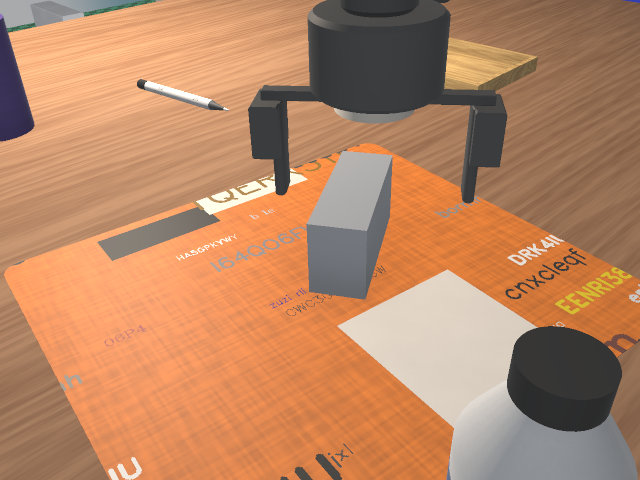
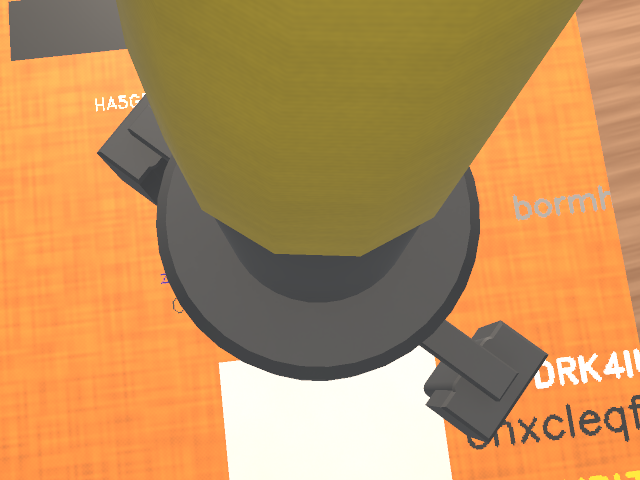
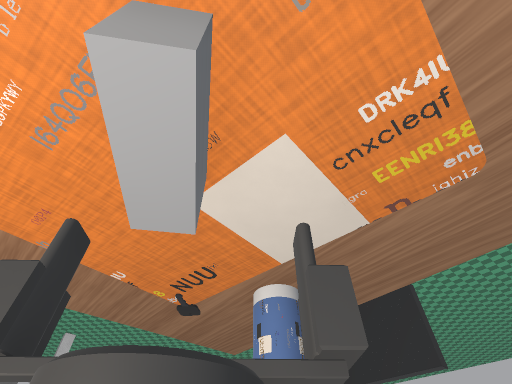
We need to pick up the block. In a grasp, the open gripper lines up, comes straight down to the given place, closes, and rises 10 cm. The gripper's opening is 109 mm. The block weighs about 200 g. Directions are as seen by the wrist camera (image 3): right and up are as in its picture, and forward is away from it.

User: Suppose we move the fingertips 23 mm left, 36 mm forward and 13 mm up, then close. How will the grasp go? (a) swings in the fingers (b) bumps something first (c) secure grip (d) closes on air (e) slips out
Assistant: c

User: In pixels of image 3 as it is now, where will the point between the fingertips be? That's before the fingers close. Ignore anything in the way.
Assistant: (168, 205)

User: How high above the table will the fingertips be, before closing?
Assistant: 35 mm

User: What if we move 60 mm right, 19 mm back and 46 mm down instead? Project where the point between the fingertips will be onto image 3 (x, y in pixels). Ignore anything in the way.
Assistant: (312, 338)

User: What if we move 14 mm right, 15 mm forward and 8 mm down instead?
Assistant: (221, 243)
